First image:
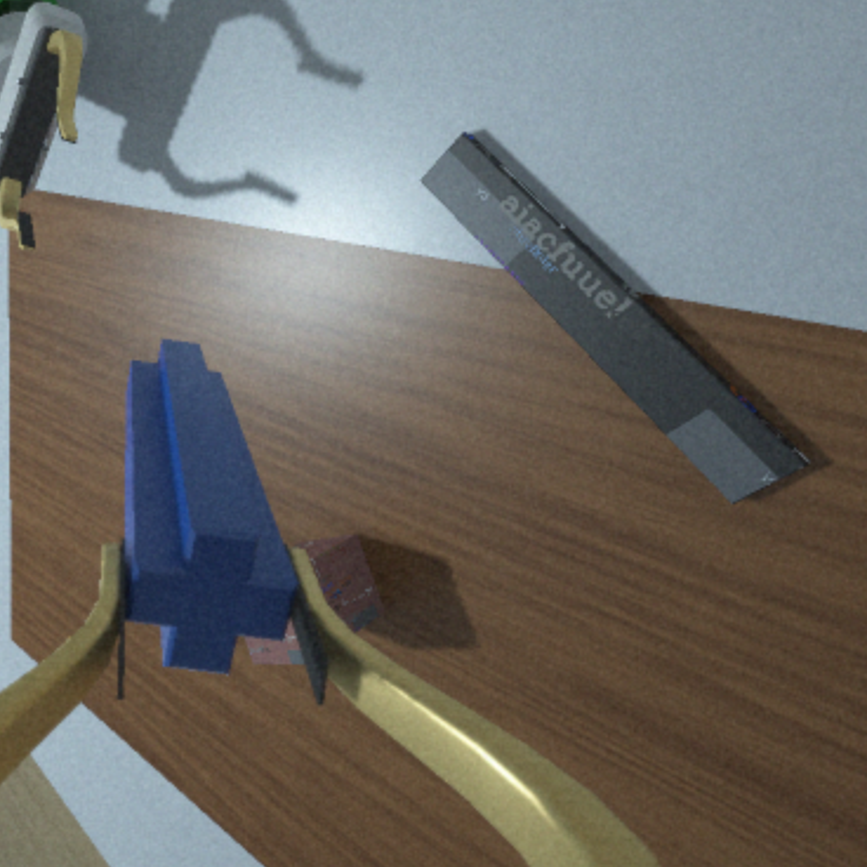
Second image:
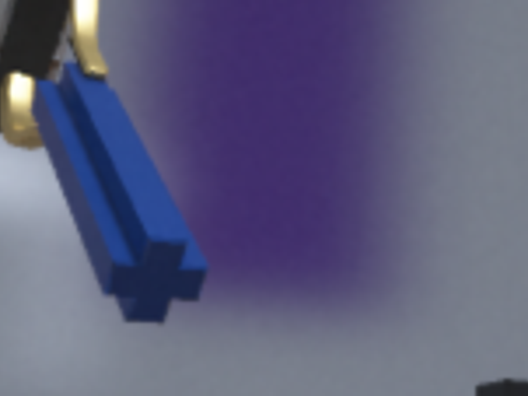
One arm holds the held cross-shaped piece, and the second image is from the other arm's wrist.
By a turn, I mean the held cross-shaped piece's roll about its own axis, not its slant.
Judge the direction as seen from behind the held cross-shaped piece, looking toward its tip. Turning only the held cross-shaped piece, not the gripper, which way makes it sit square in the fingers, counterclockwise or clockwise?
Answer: Counterclockwise
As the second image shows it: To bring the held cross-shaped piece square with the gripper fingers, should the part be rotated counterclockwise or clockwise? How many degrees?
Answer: 7° clockwise
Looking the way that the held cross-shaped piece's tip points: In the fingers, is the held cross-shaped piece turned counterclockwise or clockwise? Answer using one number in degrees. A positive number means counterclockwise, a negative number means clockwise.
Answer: -7
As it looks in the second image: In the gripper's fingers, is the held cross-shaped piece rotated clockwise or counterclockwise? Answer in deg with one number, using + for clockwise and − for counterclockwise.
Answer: -7
